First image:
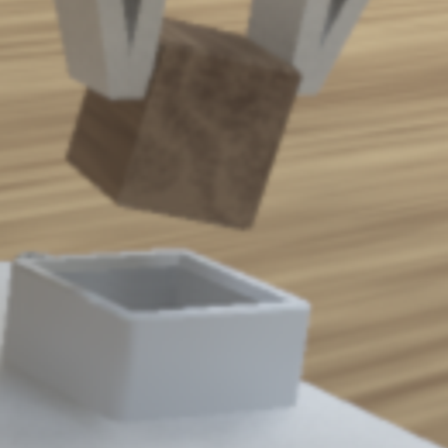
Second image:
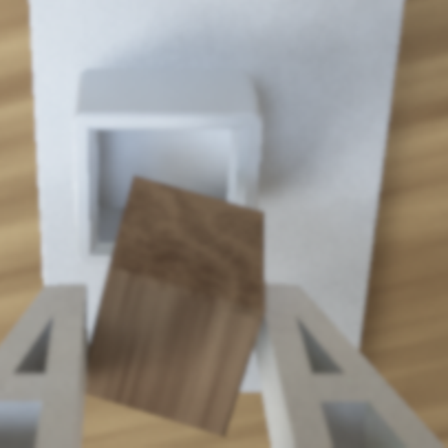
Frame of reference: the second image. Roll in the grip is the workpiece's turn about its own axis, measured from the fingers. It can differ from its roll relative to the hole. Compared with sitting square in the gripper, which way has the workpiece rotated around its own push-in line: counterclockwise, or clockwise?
It has rotated clockwise, by 13 degrees.

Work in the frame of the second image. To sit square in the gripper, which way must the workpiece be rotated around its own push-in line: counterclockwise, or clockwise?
It must be rotated counterclockwise, by 13 degrees.

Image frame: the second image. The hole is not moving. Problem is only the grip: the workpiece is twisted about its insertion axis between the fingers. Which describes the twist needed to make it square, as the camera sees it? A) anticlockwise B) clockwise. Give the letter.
A

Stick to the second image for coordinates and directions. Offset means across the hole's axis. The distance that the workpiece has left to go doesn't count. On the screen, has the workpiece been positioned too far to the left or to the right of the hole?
It has been positioned too far to the right.

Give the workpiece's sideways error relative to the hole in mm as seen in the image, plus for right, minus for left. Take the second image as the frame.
+1.8 mm

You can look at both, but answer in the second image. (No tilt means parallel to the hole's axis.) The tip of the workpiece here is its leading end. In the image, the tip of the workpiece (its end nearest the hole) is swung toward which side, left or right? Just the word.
right

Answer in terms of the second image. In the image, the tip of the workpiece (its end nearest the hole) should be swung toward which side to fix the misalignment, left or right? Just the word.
left

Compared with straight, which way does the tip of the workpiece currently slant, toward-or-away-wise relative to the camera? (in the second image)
Away from the camera

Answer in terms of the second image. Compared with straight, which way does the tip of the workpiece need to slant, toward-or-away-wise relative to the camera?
Toward the camera

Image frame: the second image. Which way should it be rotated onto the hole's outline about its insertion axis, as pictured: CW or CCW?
CCW

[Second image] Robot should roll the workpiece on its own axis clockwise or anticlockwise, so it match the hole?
anticlockwise

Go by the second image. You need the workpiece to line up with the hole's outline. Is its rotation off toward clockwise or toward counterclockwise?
It's off toward clockwise.
